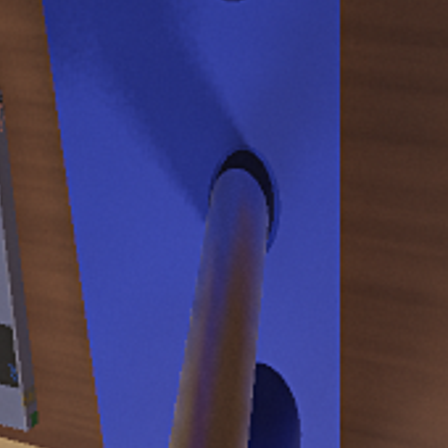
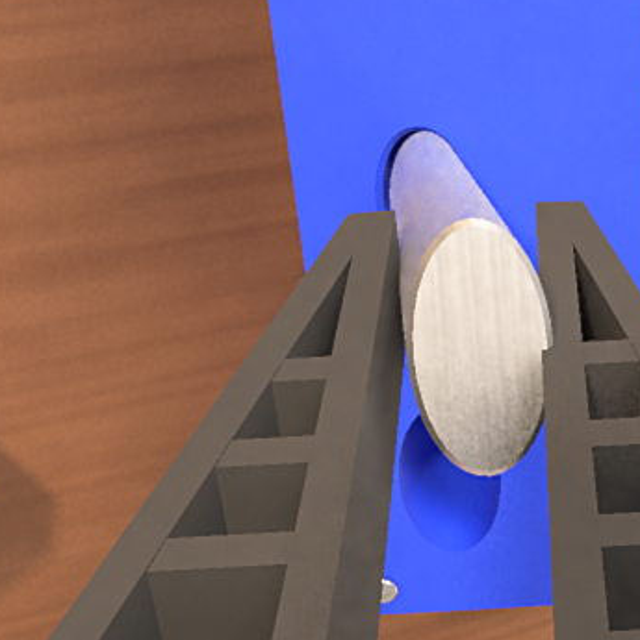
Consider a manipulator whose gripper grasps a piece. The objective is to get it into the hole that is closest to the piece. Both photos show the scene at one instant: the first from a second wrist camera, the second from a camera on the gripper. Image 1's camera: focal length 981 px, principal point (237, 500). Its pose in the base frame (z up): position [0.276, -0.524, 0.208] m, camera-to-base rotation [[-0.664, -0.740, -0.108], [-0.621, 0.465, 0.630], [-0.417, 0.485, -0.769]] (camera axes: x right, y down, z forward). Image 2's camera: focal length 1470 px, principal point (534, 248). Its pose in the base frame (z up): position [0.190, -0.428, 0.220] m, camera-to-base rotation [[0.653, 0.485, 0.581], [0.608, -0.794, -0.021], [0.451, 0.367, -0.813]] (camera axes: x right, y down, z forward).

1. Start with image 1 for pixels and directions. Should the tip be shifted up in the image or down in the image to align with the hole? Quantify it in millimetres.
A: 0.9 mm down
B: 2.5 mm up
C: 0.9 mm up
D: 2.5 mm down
C
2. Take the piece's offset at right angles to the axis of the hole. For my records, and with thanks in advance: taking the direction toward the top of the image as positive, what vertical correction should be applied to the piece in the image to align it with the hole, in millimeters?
+0.9 mm
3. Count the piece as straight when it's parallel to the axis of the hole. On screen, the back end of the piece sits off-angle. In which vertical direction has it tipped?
Down
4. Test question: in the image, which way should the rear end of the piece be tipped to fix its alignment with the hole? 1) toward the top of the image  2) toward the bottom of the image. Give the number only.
1
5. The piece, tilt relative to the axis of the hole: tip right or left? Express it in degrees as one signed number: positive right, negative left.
5
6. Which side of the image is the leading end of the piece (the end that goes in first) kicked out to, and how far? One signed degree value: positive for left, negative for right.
-5°
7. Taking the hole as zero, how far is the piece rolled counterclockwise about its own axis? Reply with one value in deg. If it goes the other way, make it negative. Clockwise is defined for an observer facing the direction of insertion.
0
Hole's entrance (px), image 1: (244, 206)
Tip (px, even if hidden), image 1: (239, 215)
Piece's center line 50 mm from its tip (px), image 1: (215, 401)
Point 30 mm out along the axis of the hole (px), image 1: (249, 254)
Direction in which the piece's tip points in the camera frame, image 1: [0.07, -0.74, 0.66]
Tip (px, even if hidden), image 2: (429, 201)
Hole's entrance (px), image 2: (422, 198)
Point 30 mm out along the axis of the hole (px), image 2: (409, 298)
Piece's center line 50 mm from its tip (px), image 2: (447, 254)
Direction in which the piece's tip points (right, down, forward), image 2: [-0.11, -0.14, 0.98]
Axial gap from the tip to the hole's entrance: 2.9 mm
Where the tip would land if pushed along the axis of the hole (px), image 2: (430, 192)
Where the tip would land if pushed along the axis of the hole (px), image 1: (238, 211)
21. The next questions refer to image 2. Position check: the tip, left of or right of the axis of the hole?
Right
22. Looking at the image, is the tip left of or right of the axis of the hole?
Right
